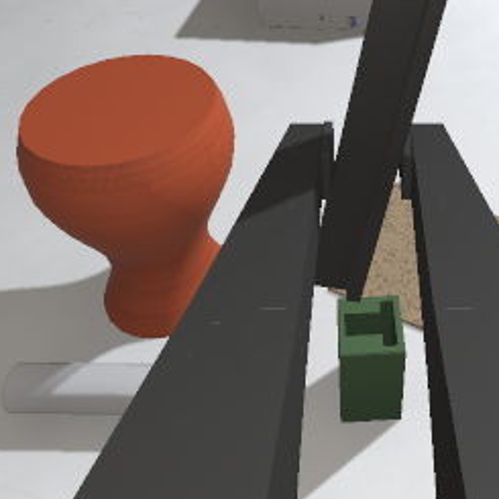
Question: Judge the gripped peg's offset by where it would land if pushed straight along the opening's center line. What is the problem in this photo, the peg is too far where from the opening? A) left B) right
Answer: A

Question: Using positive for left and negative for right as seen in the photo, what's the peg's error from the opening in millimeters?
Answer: +9 mm

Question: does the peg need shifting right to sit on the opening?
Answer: yes

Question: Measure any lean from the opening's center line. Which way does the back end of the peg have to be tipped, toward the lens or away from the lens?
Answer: Toward the lens

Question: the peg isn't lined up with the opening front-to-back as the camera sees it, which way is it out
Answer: back, away from the camera

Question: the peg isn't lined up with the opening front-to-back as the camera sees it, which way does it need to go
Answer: forward, toward the camera

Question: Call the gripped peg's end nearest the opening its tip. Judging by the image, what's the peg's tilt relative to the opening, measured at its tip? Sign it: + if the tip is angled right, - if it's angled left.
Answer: -12°
